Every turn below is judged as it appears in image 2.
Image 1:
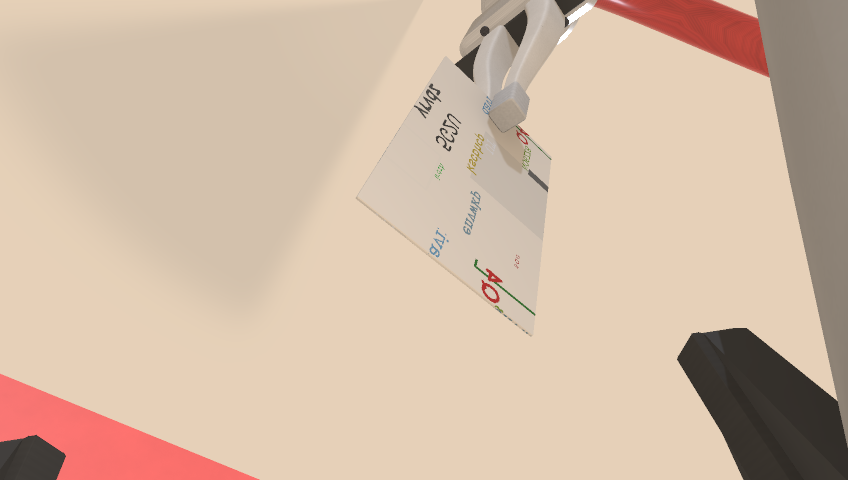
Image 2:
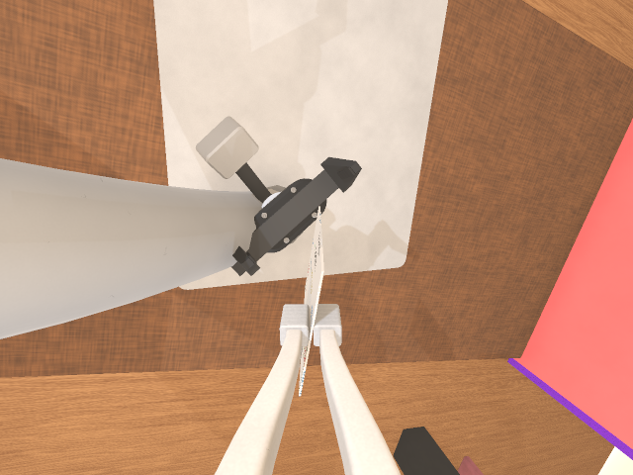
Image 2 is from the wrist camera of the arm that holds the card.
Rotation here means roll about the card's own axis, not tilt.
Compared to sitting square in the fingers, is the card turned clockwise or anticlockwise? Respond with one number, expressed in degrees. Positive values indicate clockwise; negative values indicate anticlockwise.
9
